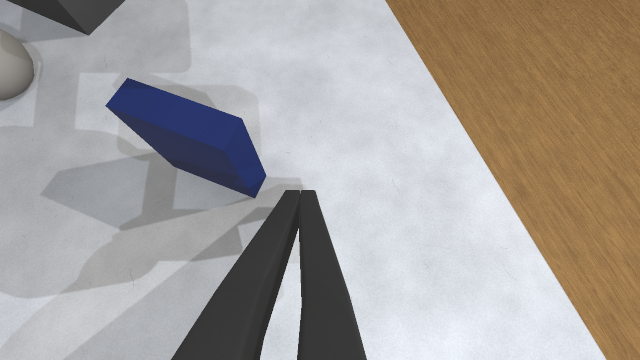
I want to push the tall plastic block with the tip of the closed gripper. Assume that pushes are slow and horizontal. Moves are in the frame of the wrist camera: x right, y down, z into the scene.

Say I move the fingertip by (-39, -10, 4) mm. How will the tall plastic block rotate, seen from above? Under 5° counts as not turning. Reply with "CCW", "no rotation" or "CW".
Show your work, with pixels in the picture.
The push goes from (300, 203) to (232, 185).
In the picture, it goes mostly left.
The center of mass is at (201, 147). Projected to the push's height, it's at (214, 163).
The push's line passes below the center of mass.
Pushing left, below the center of mass, turns it clockwise.
Answer: CW

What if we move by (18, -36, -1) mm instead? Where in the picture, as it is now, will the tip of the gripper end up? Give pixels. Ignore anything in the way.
(333, 138)

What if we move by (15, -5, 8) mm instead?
(326, 192)

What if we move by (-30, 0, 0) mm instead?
(247, 203)
